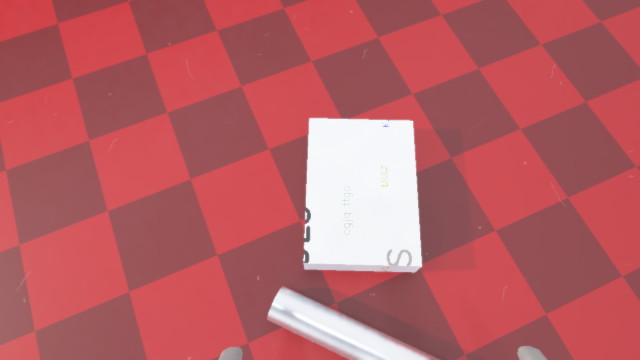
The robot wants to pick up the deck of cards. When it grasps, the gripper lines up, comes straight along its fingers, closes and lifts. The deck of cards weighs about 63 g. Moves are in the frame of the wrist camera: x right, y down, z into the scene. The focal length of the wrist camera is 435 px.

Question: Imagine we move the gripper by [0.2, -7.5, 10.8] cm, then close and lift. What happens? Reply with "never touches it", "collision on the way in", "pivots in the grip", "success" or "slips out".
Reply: never touches it

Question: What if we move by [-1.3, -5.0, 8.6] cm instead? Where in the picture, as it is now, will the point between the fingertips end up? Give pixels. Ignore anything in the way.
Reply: [327, 174]

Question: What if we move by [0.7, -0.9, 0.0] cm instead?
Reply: [405, 320]

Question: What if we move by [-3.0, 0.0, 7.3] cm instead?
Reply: [290, 286]
